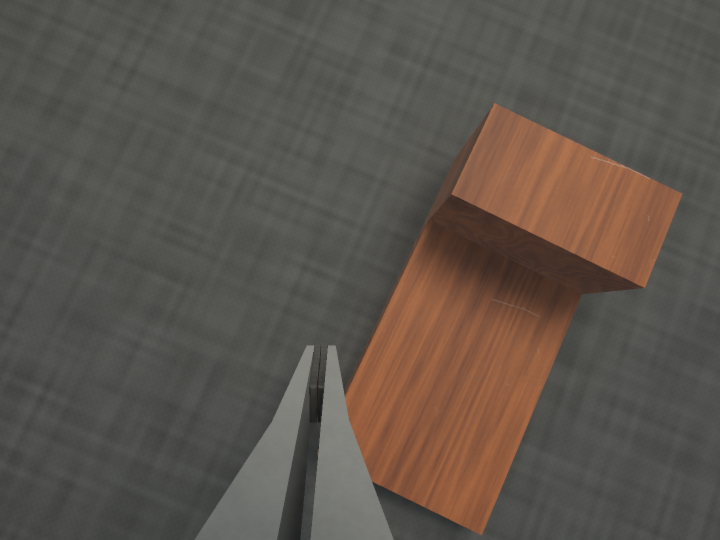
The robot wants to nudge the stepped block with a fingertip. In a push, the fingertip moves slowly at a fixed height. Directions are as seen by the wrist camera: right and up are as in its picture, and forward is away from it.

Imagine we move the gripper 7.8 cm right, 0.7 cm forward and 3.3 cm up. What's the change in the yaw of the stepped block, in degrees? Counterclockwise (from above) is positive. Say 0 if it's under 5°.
0

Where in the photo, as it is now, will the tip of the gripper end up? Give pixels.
(556, 257)

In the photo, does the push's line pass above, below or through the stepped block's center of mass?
Through it
